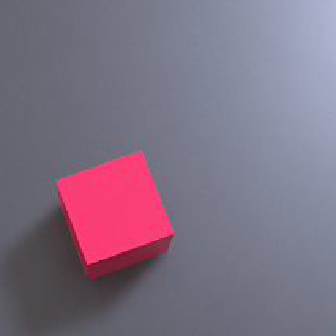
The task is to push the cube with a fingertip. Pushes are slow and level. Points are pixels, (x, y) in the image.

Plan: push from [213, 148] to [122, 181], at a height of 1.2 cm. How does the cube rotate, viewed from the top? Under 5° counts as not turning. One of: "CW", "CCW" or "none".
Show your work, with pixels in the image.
In the image, it goes mostly left.
The center of mass is at [113, 217].
The push's line passes above the center of mass.
Pushing left, above the center of mass, turns it counterclockwise.
Answer: CCW
